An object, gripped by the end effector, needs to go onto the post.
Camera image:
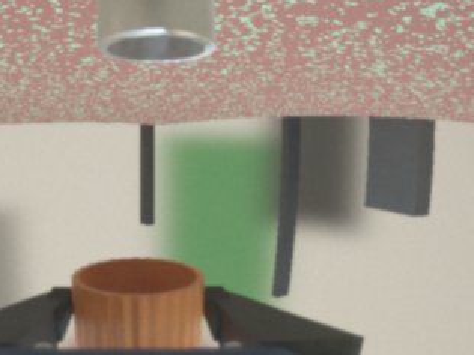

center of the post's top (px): (156, 49)
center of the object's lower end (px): (137, 274)
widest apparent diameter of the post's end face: 114 px
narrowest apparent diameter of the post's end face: 30 px
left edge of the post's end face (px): (99, 50)
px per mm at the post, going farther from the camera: 0.8
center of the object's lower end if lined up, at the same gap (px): (156, 270)
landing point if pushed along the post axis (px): (136, 45)

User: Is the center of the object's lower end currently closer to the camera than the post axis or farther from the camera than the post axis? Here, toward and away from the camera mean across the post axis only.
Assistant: closer

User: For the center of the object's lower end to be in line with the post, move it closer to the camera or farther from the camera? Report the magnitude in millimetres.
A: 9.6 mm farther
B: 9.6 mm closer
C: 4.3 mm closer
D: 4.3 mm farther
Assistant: D

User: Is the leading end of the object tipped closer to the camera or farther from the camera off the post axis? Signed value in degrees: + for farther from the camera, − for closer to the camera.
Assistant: 0

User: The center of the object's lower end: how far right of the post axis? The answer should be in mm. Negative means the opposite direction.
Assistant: -6.1
